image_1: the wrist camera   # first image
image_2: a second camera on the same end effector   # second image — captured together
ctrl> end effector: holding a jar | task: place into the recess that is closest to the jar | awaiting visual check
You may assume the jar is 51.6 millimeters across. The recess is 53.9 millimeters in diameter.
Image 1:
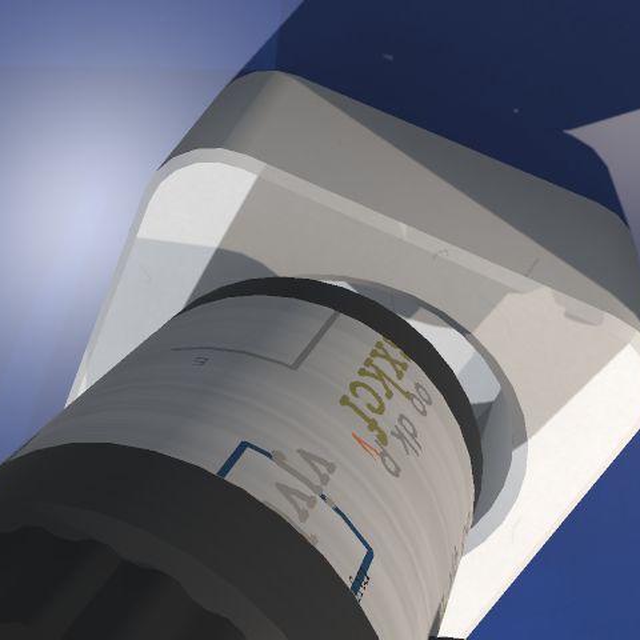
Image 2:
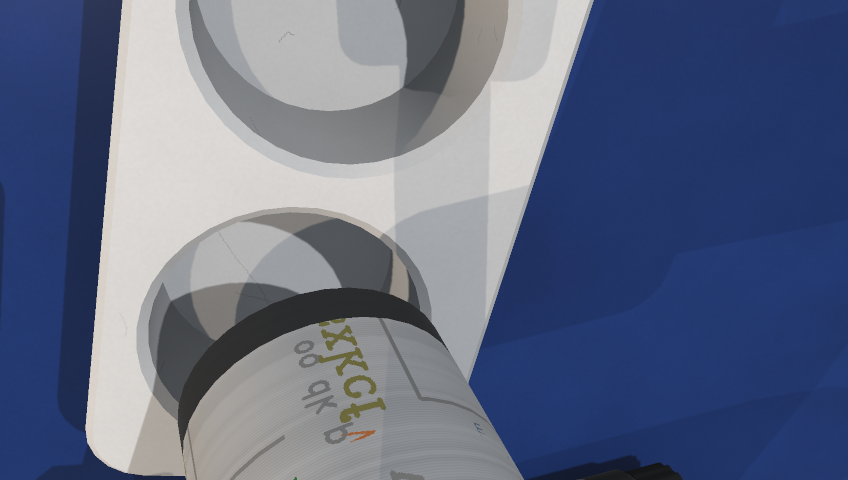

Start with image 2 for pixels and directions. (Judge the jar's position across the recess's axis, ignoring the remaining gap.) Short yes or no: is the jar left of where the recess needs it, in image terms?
No

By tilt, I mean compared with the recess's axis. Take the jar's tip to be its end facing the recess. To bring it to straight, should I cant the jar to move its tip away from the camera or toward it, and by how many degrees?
Tip away from the camera, 8°

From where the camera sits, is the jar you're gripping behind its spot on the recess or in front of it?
Behind

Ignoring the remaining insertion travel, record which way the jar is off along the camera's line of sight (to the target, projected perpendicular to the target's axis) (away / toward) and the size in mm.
Away, 6.0 mm

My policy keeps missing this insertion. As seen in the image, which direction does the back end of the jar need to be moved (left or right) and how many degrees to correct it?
Left, 7 degrees

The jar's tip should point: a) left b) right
b
